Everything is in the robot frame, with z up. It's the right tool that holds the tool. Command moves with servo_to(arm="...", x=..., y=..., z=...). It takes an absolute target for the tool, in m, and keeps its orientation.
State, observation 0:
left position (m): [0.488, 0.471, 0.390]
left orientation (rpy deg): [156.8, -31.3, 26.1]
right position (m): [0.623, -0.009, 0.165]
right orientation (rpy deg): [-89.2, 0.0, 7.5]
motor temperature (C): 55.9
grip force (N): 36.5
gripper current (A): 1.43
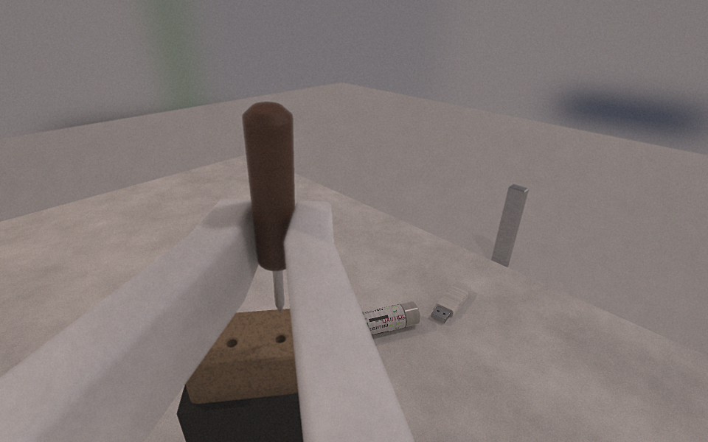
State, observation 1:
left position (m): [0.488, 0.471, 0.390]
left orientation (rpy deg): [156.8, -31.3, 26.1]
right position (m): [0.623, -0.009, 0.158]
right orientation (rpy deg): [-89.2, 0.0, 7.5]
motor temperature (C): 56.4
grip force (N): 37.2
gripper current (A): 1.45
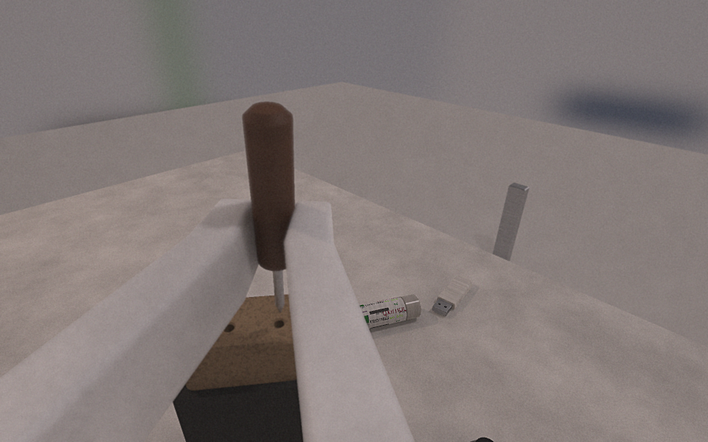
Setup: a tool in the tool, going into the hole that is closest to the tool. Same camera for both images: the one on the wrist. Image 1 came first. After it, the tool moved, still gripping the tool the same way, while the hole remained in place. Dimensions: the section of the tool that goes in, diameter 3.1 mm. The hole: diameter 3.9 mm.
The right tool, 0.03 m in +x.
servo_to(arm="right", x=0.653, y=-0.009, z=0.158)
